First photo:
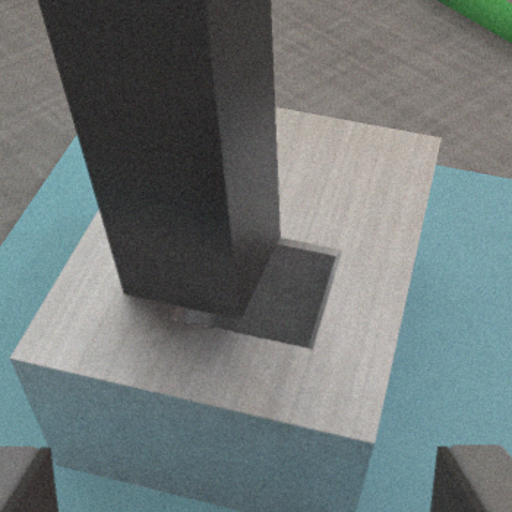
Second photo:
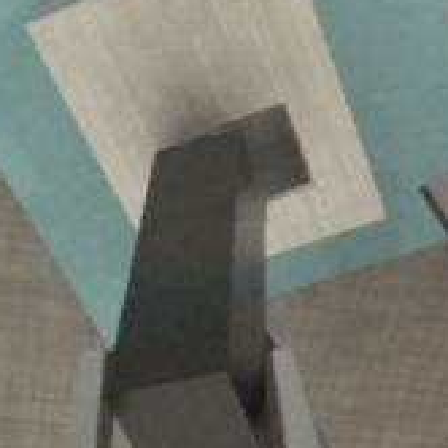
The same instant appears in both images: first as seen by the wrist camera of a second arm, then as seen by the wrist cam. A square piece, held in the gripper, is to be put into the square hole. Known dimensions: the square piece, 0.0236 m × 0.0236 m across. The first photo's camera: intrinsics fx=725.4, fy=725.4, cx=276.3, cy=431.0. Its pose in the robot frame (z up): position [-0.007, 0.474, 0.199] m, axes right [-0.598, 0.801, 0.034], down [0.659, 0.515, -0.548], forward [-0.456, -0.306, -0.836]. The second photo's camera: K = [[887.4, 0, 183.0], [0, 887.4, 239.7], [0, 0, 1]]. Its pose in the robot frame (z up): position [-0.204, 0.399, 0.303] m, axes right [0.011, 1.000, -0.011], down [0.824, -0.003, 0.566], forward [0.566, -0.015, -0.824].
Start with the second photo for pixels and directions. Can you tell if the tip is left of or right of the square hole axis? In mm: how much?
Left, 11.1 mm
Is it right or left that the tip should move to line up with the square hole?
Right
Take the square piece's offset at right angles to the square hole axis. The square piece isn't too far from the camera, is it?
Yes, it is.
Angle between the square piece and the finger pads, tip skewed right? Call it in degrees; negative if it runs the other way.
+5.4
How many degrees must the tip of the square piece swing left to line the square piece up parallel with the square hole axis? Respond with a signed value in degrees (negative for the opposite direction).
+4.1
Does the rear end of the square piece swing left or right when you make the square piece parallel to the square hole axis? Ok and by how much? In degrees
Right, 4.1 deg
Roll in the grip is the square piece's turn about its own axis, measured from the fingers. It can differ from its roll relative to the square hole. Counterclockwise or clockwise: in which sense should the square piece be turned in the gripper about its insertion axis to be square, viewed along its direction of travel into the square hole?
Clockwise
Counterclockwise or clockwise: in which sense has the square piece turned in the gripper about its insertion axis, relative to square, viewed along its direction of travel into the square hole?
Counterclockwise
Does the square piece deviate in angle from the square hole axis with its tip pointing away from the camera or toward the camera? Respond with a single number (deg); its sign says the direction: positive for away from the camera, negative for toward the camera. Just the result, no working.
-1.1
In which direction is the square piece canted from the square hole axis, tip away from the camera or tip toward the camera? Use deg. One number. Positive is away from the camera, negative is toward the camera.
-1.1
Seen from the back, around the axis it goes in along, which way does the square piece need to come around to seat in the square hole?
Counterclockwise
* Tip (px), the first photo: (204, 264)
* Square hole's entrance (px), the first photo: (260, 282)
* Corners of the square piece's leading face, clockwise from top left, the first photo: (172, 215), (280, 236), (240, 320), (123, 294)
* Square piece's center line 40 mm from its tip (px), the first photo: (172, 61)
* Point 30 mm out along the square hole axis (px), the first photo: (262, 146)
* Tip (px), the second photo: (211, 176)
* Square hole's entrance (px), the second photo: (252, 162)
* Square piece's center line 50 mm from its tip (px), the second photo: (199, 296)
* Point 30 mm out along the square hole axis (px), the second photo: (259, 225)
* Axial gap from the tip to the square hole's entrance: 1.0 mm
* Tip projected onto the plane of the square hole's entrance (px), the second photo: (211, 174)
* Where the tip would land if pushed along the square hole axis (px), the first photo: (204, 268)
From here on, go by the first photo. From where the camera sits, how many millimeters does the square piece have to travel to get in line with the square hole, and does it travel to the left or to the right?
10.7 mm, to the right
